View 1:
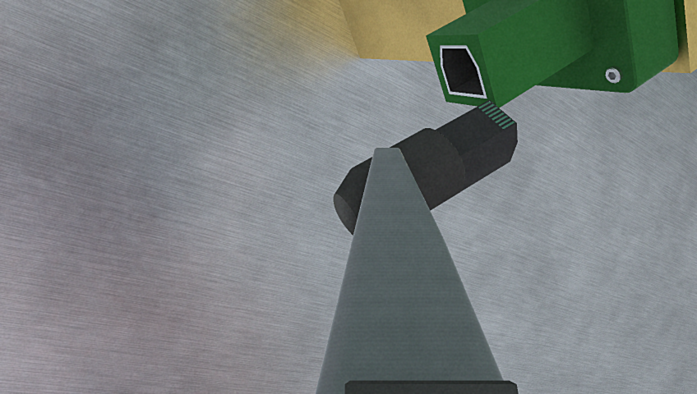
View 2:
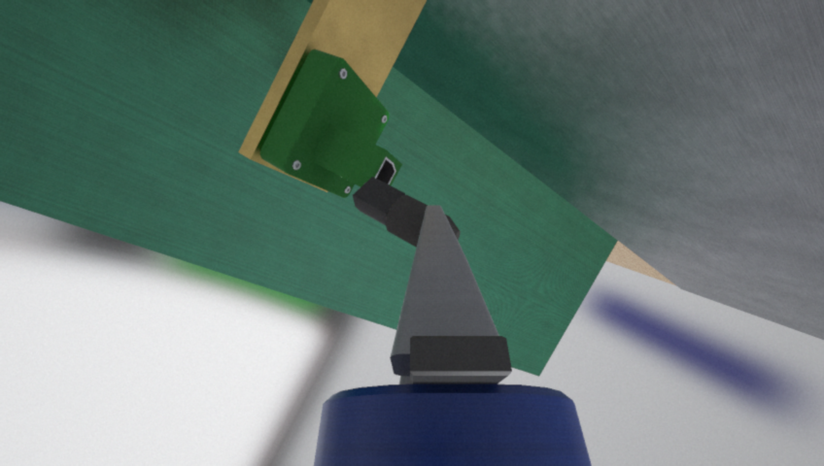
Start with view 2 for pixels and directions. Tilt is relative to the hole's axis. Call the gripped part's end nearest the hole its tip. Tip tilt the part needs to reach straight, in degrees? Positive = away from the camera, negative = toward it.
+3°

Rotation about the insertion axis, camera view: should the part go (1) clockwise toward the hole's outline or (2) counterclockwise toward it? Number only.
2

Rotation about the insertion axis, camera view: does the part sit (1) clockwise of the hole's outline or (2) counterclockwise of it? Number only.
1

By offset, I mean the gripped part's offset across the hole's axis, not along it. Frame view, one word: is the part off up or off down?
down

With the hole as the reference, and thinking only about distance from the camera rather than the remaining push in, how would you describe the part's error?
Closer to the camera than the target

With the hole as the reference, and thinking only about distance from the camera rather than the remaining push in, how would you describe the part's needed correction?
Further from the camera

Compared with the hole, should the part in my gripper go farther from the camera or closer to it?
It should go farther from the camera.
